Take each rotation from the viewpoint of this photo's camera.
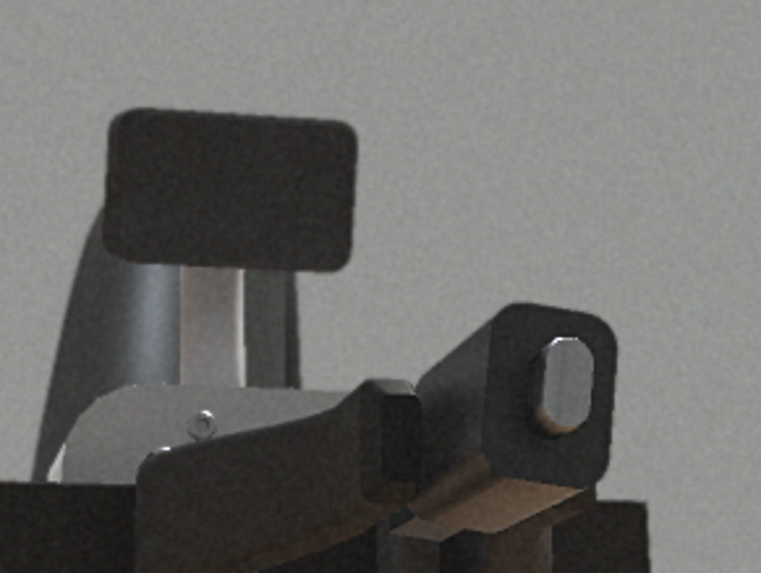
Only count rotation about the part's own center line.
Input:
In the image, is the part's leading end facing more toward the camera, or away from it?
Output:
toward
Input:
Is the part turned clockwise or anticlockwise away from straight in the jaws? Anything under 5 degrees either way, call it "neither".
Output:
clockwise
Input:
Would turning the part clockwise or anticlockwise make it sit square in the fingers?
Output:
anticlockwise
